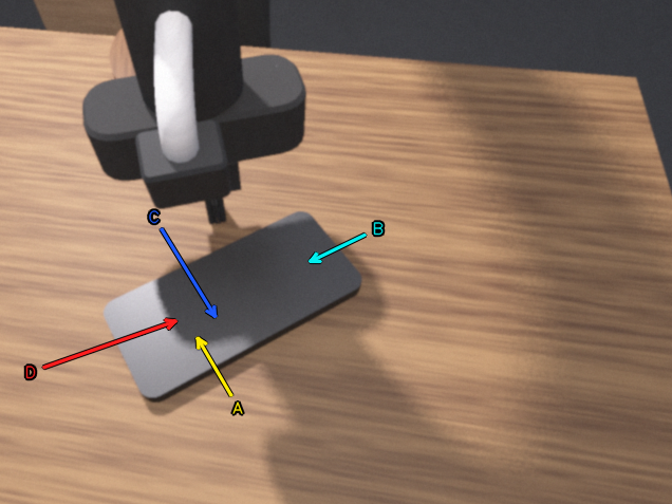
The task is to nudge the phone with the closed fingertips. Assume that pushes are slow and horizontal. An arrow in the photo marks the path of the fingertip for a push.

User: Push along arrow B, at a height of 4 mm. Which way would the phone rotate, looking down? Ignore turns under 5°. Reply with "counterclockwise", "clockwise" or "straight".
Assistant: straight

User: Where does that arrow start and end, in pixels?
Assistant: From (364, 235) to (310, 261)
